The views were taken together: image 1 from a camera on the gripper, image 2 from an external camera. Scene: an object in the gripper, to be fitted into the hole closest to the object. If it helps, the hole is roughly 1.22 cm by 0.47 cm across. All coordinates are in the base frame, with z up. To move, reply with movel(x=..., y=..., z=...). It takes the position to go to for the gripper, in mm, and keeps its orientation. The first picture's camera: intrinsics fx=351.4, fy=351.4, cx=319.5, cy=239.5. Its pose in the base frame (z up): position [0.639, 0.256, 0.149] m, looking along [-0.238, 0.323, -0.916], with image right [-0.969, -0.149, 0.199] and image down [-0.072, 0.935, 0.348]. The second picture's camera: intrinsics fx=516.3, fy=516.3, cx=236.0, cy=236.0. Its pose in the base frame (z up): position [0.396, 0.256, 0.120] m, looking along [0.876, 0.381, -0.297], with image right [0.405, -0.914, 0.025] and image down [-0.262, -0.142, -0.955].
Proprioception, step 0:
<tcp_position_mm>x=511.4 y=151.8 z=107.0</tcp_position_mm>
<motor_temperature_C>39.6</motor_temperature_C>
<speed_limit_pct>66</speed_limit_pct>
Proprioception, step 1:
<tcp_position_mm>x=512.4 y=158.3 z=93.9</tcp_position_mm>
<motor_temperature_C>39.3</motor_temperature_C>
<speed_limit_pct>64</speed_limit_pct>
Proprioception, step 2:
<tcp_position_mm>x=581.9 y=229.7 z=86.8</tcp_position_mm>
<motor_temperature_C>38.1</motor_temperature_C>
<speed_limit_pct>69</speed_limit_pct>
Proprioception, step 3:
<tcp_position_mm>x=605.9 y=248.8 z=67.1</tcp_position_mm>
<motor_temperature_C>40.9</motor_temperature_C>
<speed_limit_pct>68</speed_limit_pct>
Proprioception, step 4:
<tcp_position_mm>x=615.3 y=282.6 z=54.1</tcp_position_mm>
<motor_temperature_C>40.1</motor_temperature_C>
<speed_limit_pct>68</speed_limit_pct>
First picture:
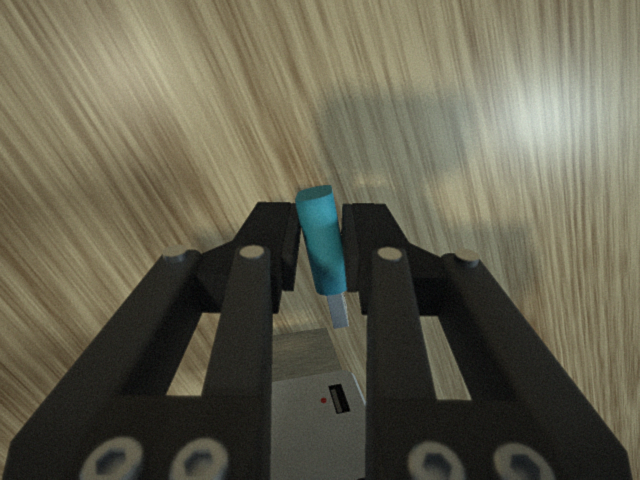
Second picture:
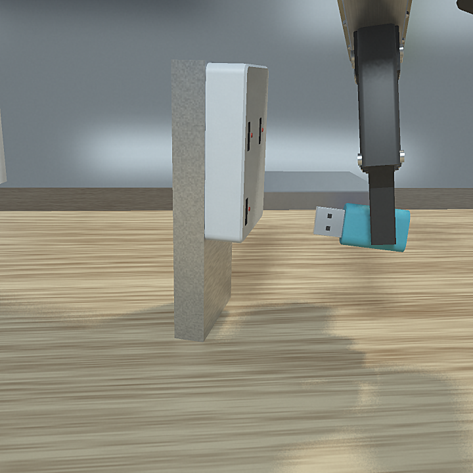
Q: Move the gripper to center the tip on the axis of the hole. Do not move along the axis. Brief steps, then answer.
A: Now at x=615.3 y=282.6 z=54.1
Move by x=1.1 y=0.2 z=0.9
x: 615.3 + 1.1 = 616.4
y: 282.6 + 0.2 = 282.8
z: 54.1 + 0.9 = 55.0
So: movel(x=616.4, y=282.8, z=55.0)

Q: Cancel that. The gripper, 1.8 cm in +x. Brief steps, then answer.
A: Now at x=615.3 y=282.6 z=54.1
Move by x=18.0 y=0.0 z=0.0
x: 615.3 + 18.0 = 633.3
y: 282.6 + 0.0 = 282.6
z: 54.1 + 0.0 = 54.1
So: movel(x=633.3, y=282.6, z=54.1)
